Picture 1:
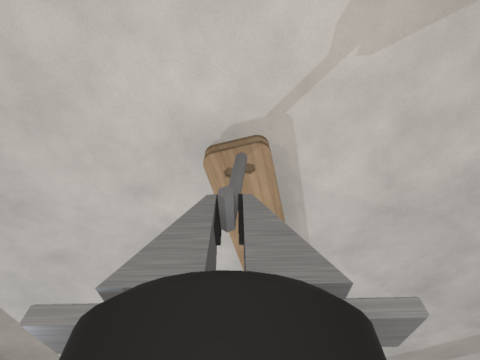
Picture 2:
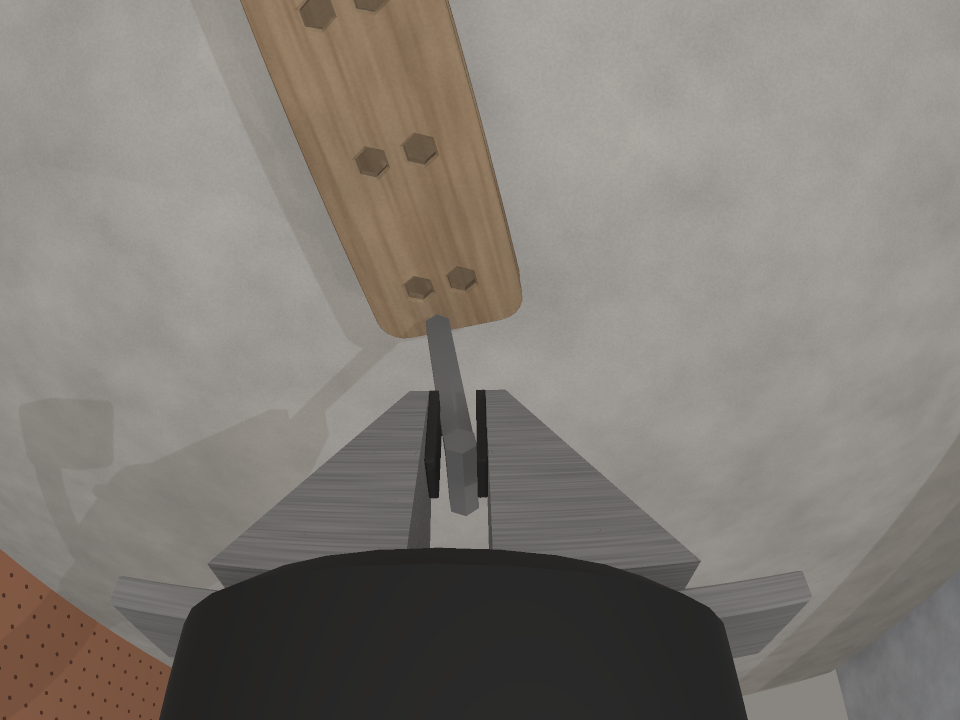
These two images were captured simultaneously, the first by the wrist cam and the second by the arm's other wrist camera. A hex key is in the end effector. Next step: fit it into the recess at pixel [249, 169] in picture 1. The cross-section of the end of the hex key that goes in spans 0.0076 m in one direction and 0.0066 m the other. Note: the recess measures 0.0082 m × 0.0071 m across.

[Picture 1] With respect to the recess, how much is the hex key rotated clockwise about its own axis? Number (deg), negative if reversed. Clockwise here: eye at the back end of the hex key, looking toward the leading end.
13
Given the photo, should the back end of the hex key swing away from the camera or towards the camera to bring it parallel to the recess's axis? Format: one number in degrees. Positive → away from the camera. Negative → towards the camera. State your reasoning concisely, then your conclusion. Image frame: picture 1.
Leading end at (241, 156)
50 mm back along its center line: (228, 219)
If it were straight, that would be at (244, 211)
The difference has a component of 7.5 px away from the camera
At about 1.66 px/mm, that's 7.5 / 1.66 = 4.5 mm
Its back end leans asin(4.5 / 50) = 5° that way, so its leading end points towards the camera
Answer: -5
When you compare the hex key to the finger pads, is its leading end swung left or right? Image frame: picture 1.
Right
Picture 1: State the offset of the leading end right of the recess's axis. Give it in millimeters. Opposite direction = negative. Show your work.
Leading end at (241, 156), recess at (249, 169)
Gap along the axis ≈ 2.6 mm
Pushed straight in, it lands at (241, 154)
Its miss has a component of 6.6 px left
Scale that way ≈ 1.6 px/mm
Offset = 6.6 / 1.6 = 4.1 mm
Answer: -4.1
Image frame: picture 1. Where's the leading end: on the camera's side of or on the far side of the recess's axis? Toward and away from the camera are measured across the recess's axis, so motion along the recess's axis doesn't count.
Camera's side
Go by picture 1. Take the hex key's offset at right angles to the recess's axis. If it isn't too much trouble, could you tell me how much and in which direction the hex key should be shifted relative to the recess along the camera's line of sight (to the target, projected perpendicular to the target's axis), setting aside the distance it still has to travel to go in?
10.7 mm away from the camera
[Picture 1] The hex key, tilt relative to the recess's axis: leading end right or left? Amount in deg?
Right, 9°
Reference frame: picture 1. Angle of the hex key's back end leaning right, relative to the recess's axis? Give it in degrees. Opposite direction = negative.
-9
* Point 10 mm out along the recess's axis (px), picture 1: (250, 177)
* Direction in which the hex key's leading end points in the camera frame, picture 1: [0.13, -0.64, 0.76]
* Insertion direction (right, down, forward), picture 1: [-0.02, -0.56, 0.83]
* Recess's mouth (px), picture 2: (418, 289)
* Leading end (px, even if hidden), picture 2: (437, 324)
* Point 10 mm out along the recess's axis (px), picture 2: (415, 311)
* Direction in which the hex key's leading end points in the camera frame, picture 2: [-0.16, -0.59, 0.79]
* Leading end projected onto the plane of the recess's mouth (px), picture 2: (437, 318)
